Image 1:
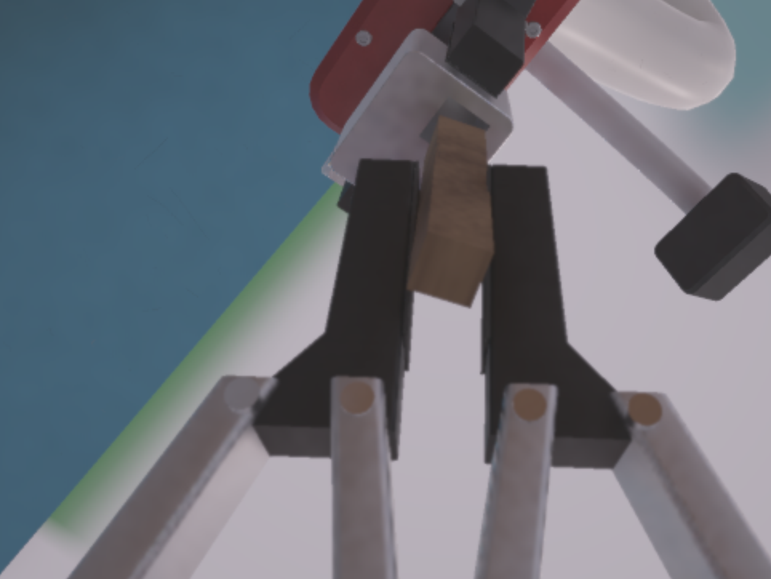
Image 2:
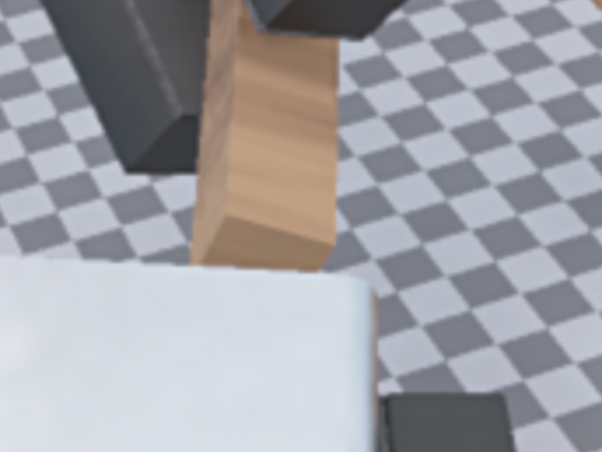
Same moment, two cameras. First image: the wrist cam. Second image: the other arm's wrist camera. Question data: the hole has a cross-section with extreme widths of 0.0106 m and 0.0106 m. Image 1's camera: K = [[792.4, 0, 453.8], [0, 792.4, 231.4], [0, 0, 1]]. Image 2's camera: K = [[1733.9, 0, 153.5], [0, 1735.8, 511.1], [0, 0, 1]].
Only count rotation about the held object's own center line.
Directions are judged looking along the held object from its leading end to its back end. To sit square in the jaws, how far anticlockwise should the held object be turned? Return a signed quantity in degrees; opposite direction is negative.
-17
